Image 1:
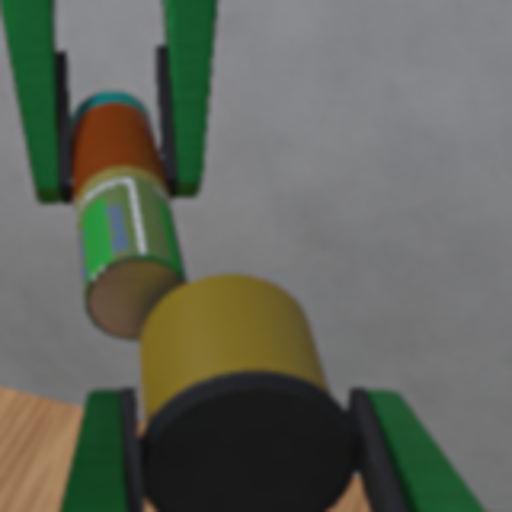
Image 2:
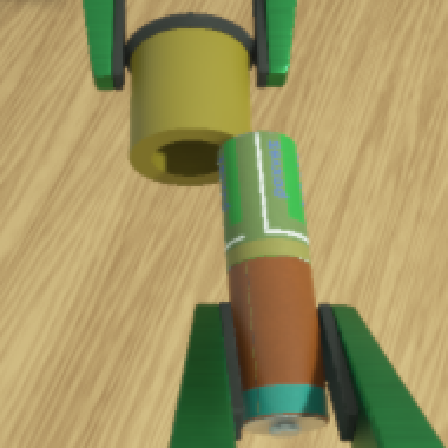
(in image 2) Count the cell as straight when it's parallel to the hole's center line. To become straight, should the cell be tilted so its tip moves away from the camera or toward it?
It should be tilted so its tip moves toward the camera.
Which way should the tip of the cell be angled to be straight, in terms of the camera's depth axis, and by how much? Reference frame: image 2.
Toward the camera, 1.7°
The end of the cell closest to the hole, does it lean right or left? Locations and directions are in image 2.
It leans left.
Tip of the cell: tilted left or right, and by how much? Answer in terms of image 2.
Left by 2.5°
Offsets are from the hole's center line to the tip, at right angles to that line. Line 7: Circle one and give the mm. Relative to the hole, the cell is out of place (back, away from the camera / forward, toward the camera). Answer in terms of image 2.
Forward, toward the camera, 5.9 mm
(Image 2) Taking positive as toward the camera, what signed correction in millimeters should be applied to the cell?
-5.9 mm
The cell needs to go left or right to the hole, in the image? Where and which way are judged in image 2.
Left
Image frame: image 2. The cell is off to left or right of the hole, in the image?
Right
